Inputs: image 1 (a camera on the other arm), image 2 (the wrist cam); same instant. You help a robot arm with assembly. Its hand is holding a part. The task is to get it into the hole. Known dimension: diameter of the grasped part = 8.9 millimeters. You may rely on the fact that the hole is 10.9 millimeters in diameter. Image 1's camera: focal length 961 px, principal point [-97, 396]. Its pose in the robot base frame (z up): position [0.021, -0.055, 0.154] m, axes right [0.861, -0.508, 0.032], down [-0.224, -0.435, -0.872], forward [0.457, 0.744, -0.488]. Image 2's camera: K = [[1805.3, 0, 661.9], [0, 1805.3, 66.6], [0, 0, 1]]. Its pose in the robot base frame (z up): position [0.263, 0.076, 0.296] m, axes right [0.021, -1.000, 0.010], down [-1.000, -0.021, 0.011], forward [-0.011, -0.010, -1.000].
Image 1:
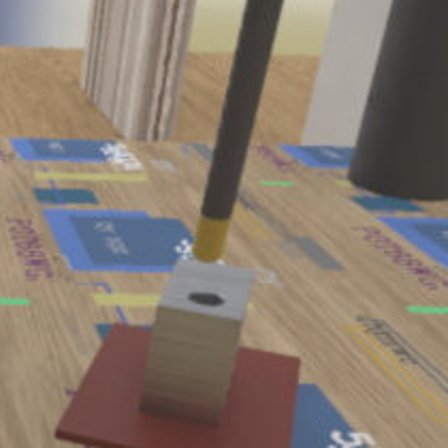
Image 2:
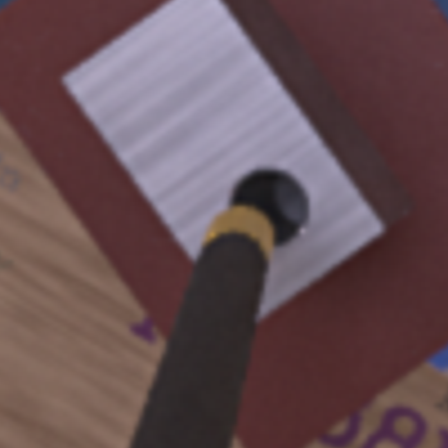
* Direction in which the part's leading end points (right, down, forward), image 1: [0.01, 0.76, 0.65]
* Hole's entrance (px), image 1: [206, 298]
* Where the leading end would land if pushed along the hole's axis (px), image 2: [261, 227]
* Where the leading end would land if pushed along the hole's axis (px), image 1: [197, 298]
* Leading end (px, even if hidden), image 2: [240, 237]
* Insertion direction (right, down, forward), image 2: [-0.01, -0.01, 1.00]
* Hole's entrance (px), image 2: [268, 208]
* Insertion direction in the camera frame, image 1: [-0.03, 0.87, 0.49]
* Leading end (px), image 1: [206, 256]
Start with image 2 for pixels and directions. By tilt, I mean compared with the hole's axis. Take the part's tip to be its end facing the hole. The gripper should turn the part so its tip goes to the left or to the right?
So the tip goes to the right.
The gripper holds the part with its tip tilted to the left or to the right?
The tip is tilted to the left.
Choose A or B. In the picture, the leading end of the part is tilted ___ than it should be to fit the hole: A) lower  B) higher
B
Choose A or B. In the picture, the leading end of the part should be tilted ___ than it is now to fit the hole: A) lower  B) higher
A
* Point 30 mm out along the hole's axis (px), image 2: [218, 229]
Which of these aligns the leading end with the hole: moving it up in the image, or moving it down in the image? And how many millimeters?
2.7 mm up
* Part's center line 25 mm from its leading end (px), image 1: [223, 180]
